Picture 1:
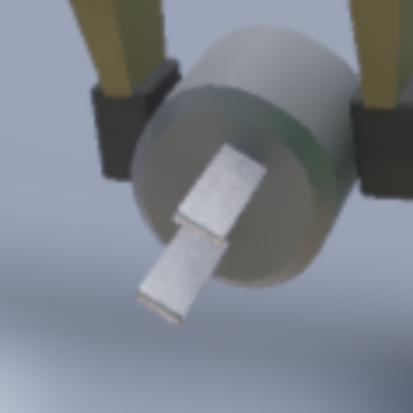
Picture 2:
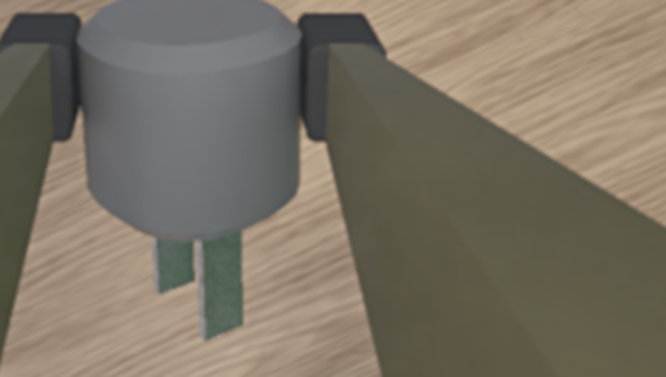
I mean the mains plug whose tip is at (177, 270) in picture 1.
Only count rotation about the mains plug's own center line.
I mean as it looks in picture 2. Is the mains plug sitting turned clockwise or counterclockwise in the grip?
Counterclockwise
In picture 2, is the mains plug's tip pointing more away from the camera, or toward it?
Away
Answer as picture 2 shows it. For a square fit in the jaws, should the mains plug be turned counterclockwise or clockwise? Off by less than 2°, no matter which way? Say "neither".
Clockwise
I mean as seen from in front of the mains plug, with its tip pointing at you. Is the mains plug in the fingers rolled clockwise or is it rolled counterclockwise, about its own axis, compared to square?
Clockwise
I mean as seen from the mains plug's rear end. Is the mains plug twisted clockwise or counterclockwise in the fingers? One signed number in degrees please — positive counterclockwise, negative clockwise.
31
